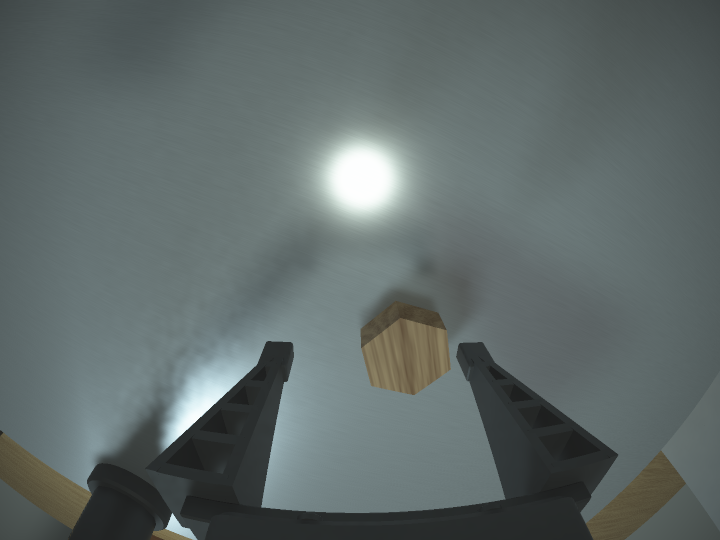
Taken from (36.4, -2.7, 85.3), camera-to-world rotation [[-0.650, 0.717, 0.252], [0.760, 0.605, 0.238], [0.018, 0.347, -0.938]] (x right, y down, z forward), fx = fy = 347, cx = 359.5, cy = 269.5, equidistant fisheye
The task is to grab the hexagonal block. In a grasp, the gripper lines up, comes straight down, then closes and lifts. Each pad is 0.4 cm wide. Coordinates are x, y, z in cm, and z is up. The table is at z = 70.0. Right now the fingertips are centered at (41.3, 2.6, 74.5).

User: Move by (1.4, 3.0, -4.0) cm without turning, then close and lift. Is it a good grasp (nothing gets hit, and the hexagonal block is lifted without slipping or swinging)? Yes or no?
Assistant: Yes
